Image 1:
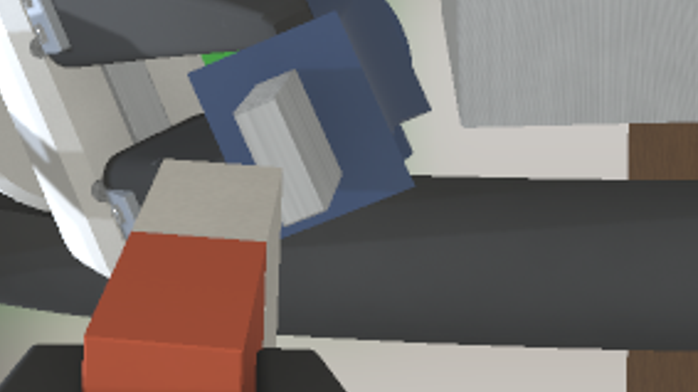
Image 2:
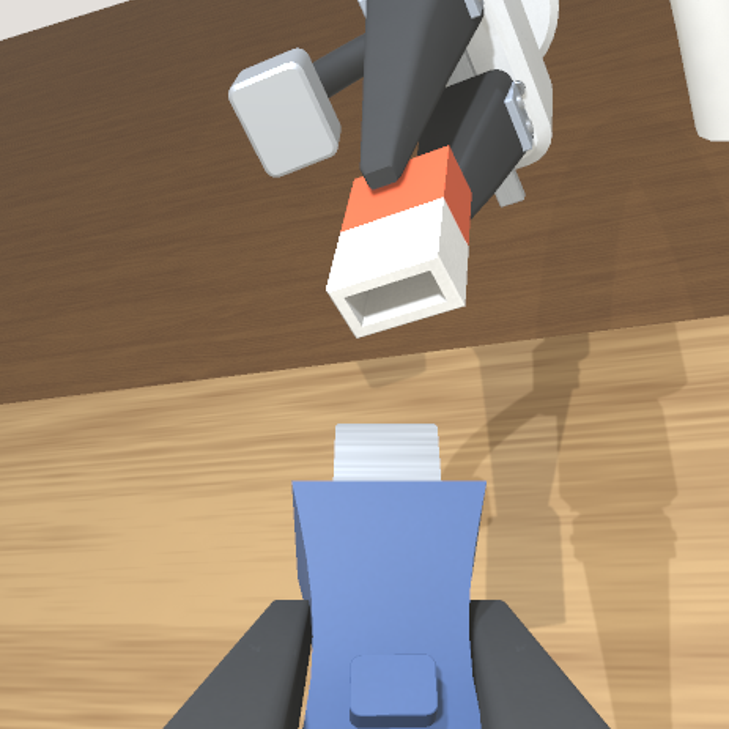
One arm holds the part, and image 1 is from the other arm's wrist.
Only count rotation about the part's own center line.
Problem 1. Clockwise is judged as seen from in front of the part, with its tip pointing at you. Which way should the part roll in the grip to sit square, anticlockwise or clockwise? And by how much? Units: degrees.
Clockwise, 1.3 degrees
